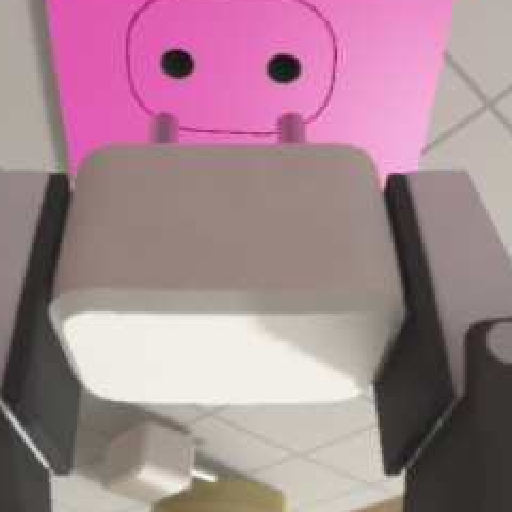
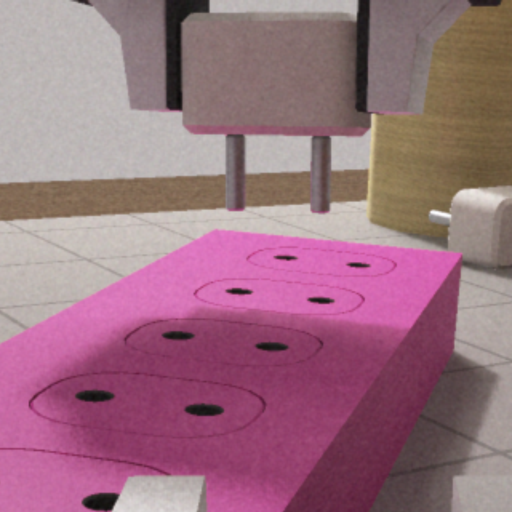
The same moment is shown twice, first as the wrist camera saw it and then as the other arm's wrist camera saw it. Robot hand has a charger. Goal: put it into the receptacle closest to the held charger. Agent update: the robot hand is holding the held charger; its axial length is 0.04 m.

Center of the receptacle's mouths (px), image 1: (230, 66)
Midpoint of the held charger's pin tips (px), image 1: (227, 120)
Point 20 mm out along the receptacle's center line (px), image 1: (222, 135)
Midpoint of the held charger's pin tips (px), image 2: (277, 211)
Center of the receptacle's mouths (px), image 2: (279, 295)
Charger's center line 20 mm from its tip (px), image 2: (278, 117)
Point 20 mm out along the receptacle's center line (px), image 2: (283, 206)
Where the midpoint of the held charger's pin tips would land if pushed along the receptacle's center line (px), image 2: (274, 297)
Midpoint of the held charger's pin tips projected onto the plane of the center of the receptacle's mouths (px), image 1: (234, 56)

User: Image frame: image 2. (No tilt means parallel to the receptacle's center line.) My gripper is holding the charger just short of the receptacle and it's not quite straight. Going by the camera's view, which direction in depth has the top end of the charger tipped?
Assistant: Away from the camera

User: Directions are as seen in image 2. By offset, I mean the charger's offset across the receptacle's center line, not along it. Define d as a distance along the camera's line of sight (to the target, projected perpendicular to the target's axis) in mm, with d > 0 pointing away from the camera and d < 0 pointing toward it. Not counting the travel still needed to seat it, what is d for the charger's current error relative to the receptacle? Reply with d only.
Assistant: -2

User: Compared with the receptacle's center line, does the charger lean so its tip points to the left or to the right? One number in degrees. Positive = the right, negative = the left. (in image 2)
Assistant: 2

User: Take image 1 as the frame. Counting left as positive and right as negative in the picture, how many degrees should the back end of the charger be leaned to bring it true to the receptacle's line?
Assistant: 4°

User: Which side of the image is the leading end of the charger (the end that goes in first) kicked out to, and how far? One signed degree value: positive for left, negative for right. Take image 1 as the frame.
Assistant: 4°

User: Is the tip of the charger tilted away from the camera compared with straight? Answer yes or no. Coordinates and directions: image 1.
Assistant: no

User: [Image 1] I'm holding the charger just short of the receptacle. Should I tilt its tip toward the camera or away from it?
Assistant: Away from the camera.
